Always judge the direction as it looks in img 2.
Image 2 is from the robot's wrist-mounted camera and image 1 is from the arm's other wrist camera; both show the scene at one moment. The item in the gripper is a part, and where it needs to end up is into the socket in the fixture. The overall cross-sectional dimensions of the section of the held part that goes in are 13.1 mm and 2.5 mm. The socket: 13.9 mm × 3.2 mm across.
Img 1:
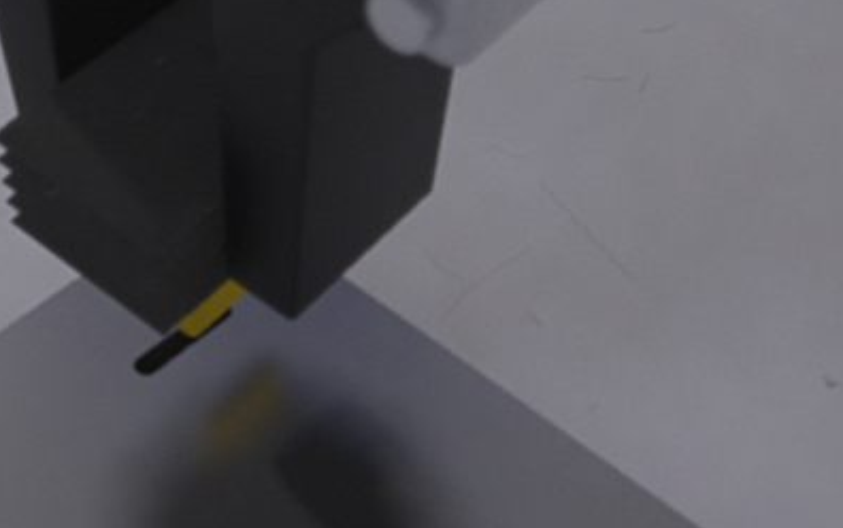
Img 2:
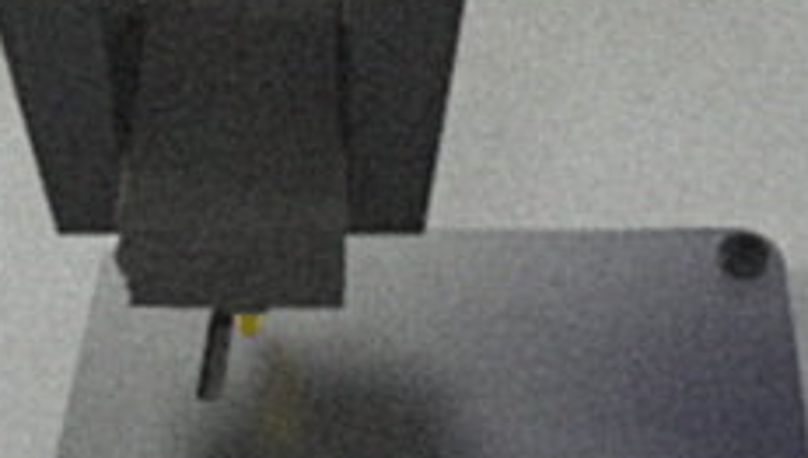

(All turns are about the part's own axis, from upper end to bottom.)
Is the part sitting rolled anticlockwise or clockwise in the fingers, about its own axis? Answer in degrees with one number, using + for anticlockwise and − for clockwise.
0
